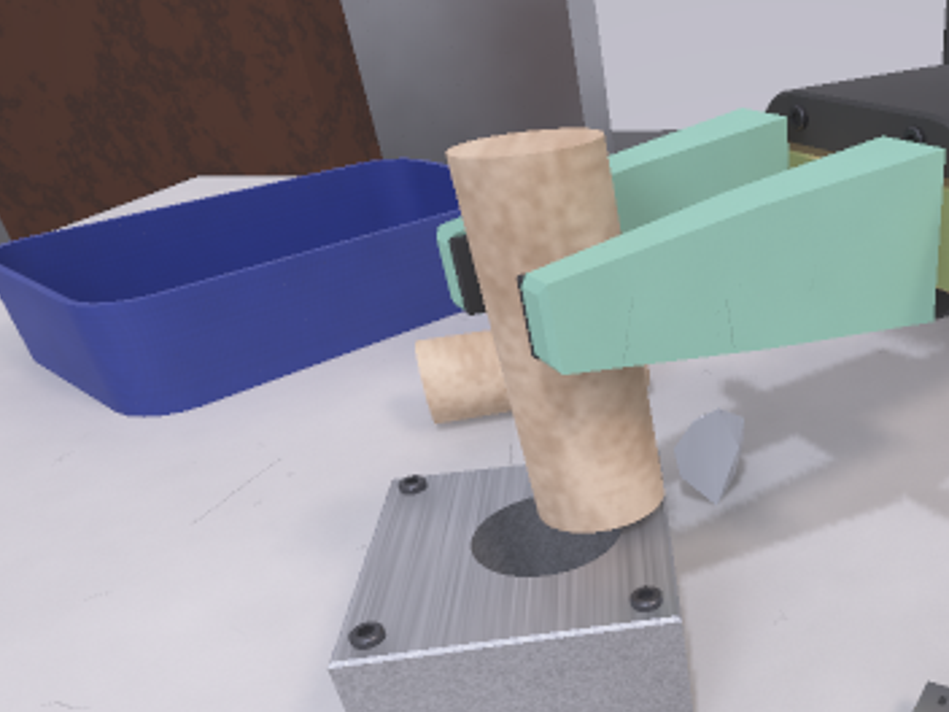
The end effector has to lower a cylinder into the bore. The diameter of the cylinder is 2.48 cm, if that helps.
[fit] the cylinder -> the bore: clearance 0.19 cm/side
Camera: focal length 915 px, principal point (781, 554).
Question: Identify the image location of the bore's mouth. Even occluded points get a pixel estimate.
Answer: (547, 532)
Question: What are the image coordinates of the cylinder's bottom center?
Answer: (601, 499)
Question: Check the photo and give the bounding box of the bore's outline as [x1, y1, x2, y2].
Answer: [470, 493, 622, 576]
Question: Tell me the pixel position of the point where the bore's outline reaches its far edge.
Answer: (542, 495)
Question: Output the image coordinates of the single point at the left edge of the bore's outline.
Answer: (470, 546)
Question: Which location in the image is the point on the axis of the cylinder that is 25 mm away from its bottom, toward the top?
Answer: (576, 380)
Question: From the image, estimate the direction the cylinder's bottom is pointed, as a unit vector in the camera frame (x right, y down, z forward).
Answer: [0.08, 0.83, 0.55]
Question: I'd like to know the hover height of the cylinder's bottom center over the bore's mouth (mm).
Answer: 1.7 mm
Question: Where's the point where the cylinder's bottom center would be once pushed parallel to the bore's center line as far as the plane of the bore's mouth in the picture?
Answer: (602, 506)
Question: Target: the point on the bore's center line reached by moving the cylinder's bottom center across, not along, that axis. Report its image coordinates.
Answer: (545, 524)
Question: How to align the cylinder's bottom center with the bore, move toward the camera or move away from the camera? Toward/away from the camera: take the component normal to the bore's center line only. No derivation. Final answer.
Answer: toward
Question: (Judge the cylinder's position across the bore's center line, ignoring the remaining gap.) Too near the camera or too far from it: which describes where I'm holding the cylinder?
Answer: Too far from it.
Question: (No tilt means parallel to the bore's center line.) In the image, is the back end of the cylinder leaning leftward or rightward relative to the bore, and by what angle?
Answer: Leftward, 2°
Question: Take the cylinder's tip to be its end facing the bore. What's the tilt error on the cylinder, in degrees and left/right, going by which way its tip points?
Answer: 2° right
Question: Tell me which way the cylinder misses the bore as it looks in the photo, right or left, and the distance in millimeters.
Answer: Right, 11.3 millimeters
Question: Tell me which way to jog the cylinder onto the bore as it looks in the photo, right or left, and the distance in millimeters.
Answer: Left, 11.3 millimeters
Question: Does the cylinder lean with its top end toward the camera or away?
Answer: away
